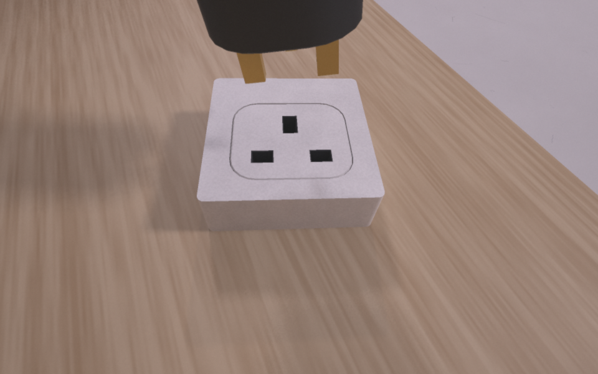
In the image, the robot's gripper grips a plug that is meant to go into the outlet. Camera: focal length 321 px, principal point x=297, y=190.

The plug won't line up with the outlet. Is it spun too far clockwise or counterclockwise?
It's spun 2° too far clockwise.

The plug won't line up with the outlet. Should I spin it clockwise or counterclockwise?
Spin it 2° counterclockwise.

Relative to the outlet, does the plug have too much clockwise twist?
Yes.

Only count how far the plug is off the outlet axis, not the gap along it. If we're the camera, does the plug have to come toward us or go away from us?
toward us

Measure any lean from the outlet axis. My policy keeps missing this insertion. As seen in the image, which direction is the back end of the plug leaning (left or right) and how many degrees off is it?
Left, 9 degrees

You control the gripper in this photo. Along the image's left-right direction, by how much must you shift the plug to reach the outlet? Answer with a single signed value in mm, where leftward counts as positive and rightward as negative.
-0.6 mm

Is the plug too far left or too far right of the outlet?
left

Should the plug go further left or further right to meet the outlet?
right
